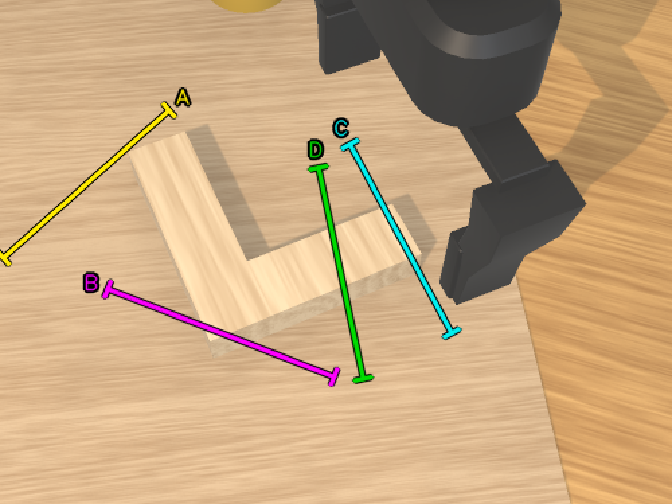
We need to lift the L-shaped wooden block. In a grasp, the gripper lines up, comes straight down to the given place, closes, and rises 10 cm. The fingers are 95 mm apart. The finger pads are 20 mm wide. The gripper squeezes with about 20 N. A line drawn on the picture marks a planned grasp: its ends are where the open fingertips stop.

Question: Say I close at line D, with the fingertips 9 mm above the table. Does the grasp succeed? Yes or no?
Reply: Yes
